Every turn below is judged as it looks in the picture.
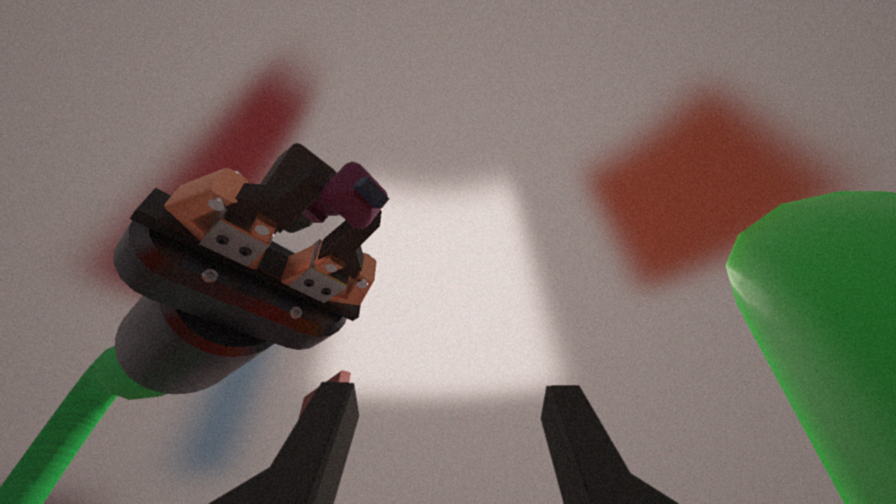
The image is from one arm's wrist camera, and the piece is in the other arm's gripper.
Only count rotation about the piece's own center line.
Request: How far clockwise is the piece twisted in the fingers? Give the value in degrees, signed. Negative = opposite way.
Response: +9
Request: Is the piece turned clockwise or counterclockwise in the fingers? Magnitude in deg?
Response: clockwise, 9 degrees
